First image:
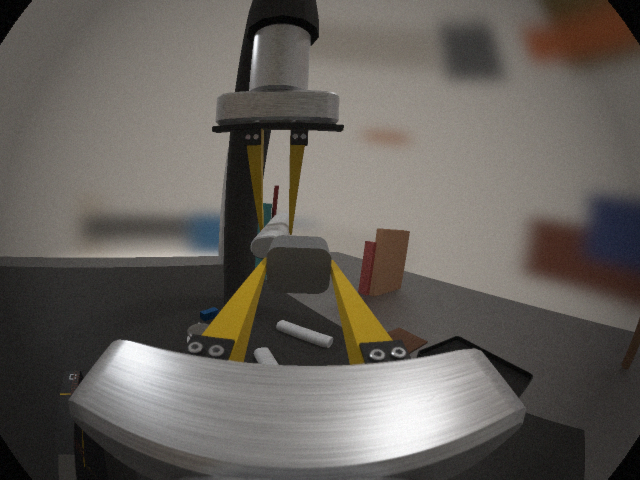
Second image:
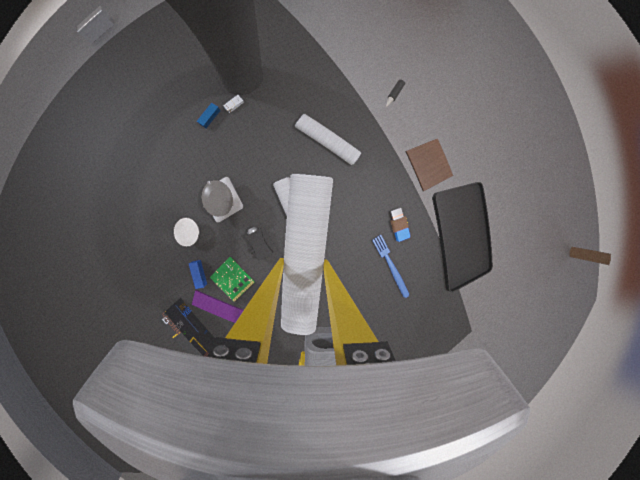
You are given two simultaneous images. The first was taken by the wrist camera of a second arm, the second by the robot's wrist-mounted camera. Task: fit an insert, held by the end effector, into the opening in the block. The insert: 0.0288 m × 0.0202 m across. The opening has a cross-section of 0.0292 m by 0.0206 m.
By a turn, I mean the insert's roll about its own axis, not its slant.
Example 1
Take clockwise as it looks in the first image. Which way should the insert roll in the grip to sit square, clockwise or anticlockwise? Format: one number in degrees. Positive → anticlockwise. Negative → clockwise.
-9
